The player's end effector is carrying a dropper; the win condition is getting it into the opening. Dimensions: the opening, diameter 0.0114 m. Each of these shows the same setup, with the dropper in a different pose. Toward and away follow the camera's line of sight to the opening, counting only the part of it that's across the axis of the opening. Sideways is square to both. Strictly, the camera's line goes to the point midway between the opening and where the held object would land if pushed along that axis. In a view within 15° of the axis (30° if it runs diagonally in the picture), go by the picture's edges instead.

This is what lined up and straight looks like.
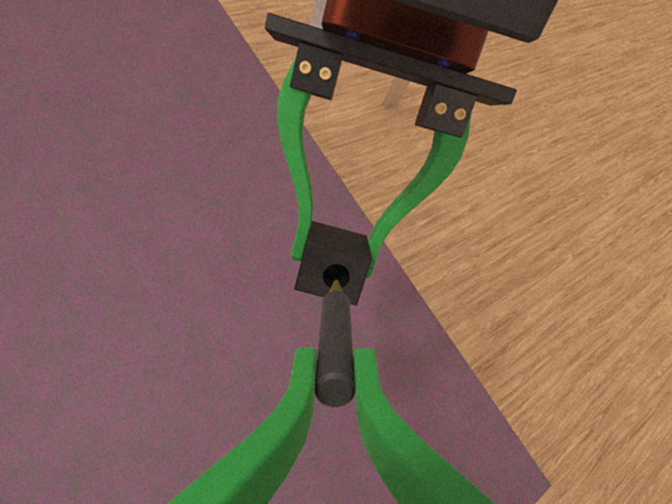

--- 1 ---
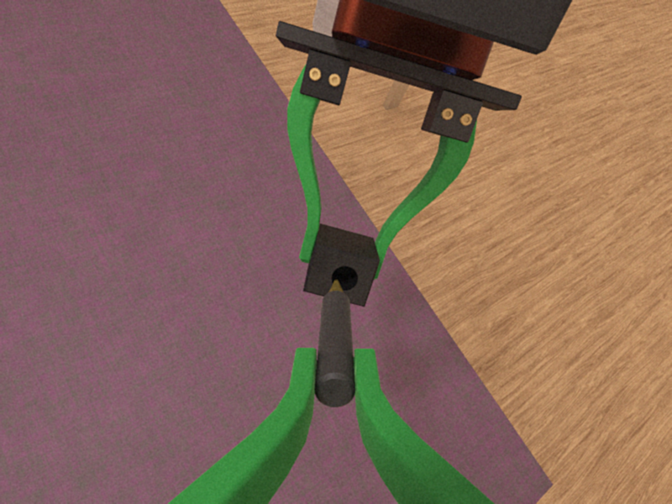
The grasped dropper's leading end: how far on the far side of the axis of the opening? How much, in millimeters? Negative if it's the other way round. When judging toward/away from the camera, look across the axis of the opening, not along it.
-2.1
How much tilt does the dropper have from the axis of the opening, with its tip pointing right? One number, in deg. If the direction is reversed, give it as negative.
0
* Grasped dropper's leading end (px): (336,281)
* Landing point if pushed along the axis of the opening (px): (336,273)

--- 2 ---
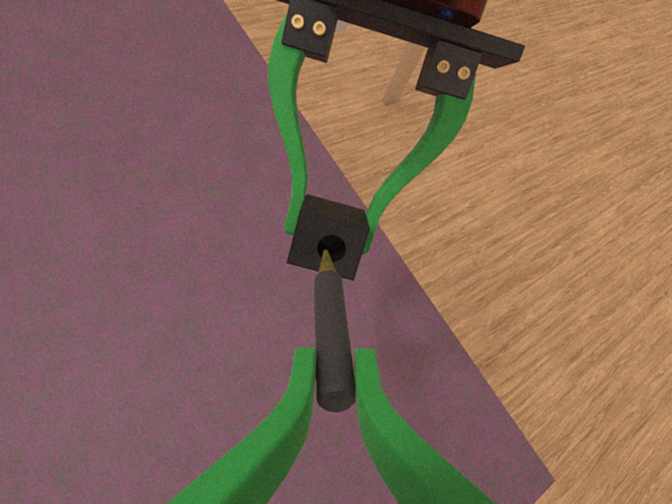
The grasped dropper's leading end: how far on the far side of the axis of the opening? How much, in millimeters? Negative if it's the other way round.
+1.2
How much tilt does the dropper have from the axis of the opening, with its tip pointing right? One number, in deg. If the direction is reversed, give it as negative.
-5
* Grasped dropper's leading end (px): (325,251)
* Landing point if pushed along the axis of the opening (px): (325,251)

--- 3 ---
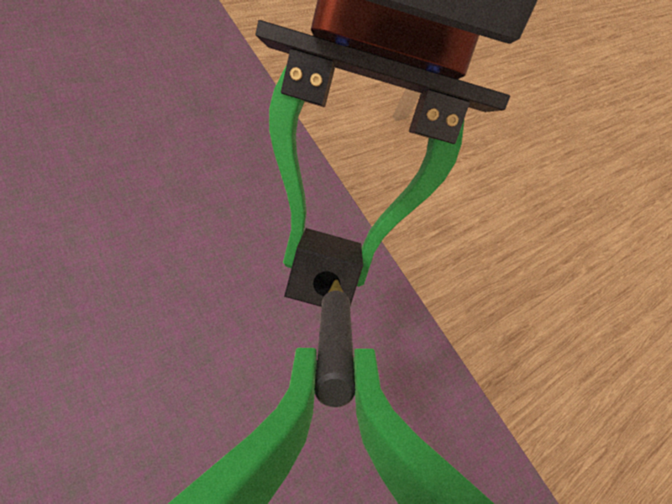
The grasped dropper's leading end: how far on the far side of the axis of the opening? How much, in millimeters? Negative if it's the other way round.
-2.3
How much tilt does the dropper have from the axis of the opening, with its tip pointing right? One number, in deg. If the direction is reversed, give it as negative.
-2
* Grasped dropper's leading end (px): (336,281)
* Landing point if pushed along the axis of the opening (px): (336,279)

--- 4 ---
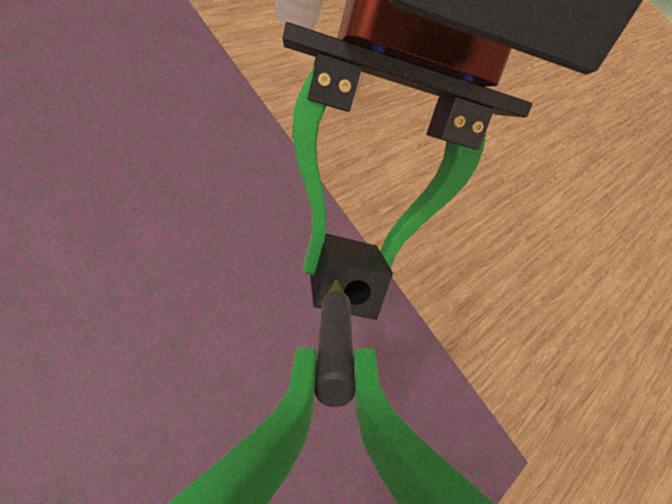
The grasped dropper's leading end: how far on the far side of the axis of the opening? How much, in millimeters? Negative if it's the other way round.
-7.6
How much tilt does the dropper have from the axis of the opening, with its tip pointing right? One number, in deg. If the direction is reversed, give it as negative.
+5
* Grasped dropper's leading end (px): (336,281)
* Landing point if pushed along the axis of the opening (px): (336,281)

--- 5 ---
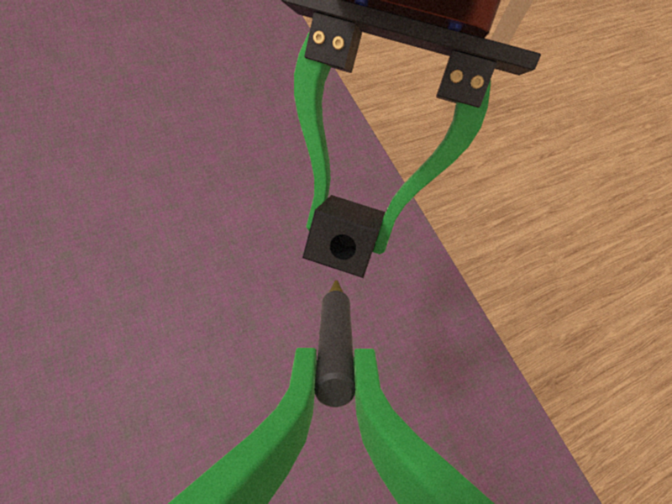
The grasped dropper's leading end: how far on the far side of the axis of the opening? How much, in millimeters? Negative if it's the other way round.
+10.6
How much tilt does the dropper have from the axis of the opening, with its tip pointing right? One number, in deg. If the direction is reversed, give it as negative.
-9
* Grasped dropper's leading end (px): (336,281)
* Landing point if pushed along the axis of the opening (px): (340,272)
